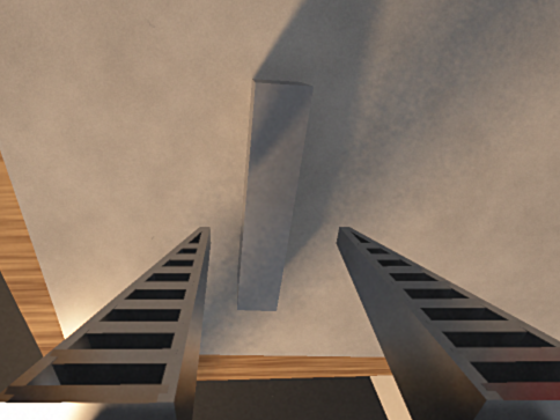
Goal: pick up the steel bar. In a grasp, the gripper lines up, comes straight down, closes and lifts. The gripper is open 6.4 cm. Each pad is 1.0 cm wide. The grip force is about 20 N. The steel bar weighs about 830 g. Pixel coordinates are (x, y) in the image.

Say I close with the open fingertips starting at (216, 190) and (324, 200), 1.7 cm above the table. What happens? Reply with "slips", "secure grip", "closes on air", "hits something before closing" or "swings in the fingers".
secure grip
